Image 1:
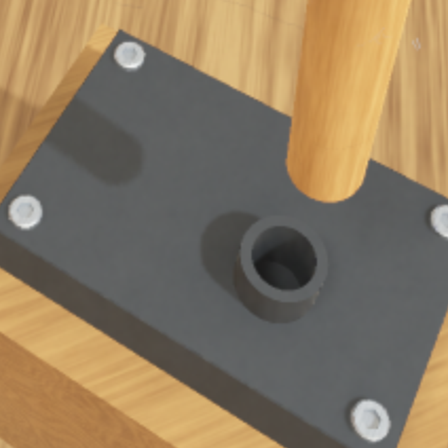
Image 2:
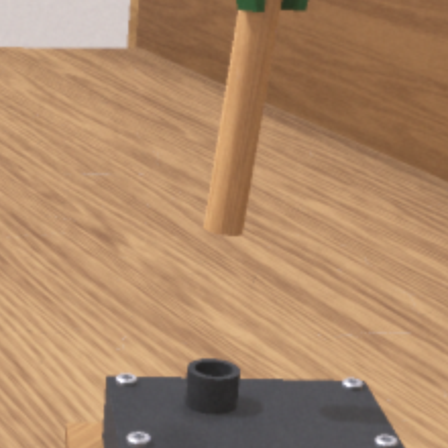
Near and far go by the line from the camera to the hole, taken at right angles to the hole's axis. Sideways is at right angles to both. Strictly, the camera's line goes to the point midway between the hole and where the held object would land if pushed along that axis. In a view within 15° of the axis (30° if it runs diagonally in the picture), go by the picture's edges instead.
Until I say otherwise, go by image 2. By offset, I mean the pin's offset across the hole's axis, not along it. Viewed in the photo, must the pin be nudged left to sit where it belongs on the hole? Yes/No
No
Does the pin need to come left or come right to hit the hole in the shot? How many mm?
Right, 1 mm
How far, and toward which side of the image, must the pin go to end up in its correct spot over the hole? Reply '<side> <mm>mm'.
right 1mm
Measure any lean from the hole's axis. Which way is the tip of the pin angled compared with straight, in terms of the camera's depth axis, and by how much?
Toward the camera, 3.8°
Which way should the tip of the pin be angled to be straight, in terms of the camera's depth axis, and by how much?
Away from the camera, 3.8°
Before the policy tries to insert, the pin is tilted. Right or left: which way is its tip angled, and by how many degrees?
Left, 3.8 degrees
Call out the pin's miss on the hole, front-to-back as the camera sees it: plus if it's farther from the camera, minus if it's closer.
+2 mm
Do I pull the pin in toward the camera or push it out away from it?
Pull it in toward the camera, 2 mm.
